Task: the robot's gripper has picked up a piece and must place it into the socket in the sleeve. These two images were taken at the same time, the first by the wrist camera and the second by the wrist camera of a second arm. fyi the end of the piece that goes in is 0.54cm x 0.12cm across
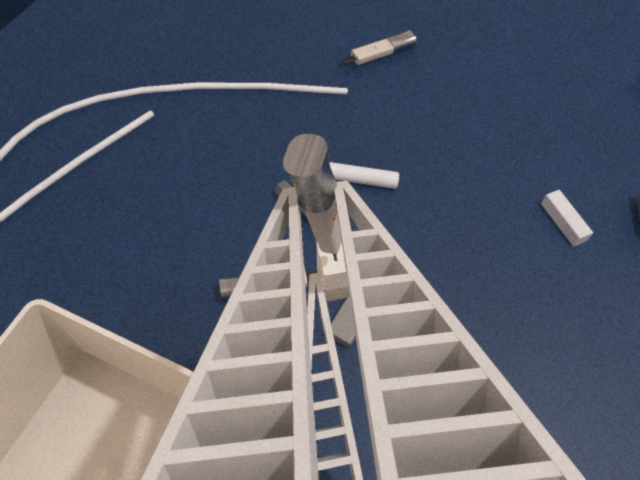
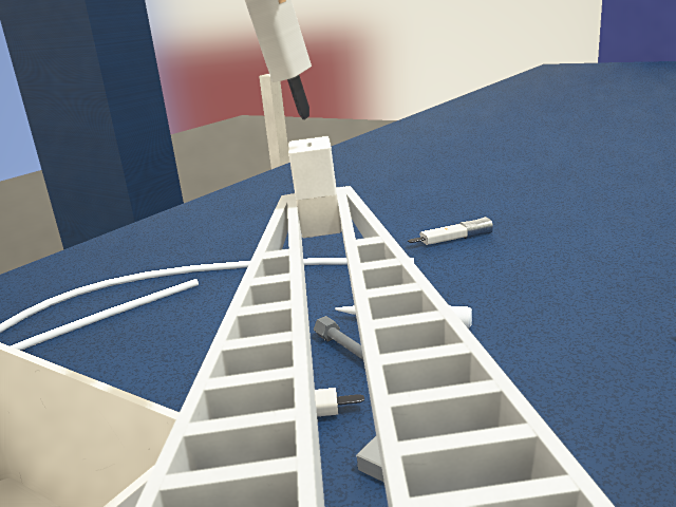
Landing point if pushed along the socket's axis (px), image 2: (310, 146)
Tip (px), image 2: (306, 117)
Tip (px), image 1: (337, 250)
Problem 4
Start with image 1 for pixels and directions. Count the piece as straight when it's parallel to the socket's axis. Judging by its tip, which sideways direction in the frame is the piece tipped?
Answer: Right
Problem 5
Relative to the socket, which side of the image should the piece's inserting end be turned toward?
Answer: Left
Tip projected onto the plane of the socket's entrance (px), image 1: (336, 260)
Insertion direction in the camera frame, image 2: [0.12, 0.92, 0.38]
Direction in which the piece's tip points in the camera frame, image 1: [0.16, 0.42, 0.89]
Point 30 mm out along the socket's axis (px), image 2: (292, 28)
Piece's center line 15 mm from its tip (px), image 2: (288, 61)
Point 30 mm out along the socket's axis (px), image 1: (336, 211)
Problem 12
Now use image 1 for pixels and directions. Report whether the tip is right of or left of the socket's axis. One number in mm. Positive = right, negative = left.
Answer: +0.9
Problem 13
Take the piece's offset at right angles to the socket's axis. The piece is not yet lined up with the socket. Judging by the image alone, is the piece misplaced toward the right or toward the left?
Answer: Toward the right
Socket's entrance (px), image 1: (334, 254)
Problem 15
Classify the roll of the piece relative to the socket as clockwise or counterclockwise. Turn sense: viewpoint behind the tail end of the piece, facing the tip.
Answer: Clockwise
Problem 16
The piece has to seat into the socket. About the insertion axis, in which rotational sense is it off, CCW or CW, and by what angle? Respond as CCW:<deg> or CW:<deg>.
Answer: CW:28
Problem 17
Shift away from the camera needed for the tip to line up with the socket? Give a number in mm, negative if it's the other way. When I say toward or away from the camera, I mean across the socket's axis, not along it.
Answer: +2.4
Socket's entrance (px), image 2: (309, 144)
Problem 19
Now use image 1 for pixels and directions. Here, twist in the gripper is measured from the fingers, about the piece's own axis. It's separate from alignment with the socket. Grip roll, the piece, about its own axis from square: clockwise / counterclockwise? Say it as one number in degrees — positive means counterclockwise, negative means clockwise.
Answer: -22
